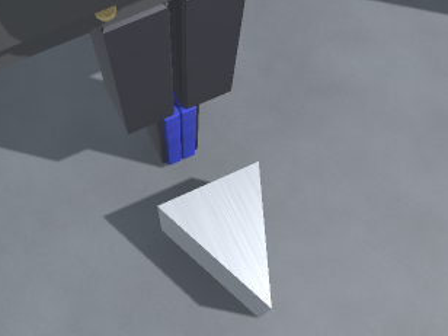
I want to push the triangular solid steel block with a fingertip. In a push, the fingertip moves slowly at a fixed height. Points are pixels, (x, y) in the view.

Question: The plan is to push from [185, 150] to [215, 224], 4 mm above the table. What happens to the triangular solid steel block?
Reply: It slides along with almost no turn.

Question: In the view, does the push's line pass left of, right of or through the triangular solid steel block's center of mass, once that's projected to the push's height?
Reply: Through it

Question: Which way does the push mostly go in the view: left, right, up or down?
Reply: down
